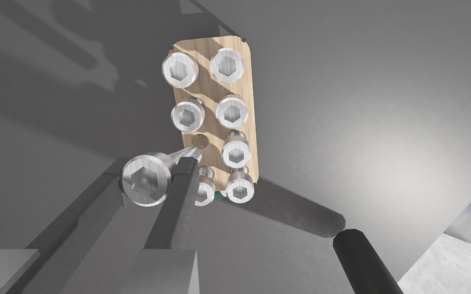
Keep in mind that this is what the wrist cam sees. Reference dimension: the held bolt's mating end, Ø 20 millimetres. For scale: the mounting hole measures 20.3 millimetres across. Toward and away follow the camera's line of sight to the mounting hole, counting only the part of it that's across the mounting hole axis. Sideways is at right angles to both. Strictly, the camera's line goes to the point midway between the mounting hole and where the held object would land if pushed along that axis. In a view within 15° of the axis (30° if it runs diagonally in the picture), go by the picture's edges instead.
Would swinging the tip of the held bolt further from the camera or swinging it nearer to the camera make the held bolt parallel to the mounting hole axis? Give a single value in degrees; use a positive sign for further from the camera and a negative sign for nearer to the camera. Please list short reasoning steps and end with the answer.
Tip at (193, 155)
50 mm back along its center line: (180, 162)
If it were straight, that would be at (184, 178)
The difference has a component of 12.3 px nearer to the camera
At about 1.0 px/mm, that's 12.3 / 1.0 = 12.3 mm
Its tail end leans asin(12.3 / 50) = 14° that way, so its tip points further from the camera
=> -14

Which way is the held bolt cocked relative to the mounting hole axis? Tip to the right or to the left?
Right
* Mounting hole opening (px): (200, 141)
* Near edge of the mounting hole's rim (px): (202, 134)
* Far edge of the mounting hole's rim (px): (197, 149)
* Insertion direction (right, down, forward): [0.00, -0.38, 0.93]
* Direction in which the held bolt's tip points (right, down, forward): [0.06, -0.09, 0.99]
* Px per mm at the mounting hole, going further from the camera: 0.8

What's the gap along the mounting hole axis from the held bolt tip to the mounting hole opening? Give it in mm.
Can't tell exactly at this size: roughly 22 to 54 mm. A closer look would settle it.
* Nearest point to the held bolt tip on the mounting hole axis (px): (195, 154)
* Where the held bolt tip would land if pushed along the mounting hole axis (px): (198, 142)
